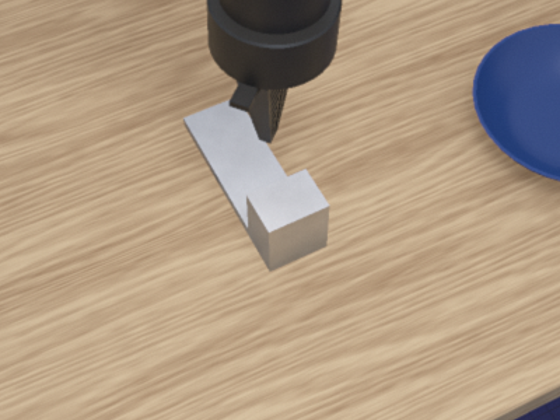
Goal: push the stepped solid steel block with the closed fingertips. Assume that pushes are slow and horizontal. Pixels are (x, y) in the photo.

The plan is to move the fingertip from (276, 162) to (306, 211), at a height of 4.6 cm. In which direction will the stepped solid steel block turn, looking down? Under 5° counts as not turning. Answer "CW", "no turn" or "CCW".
CW
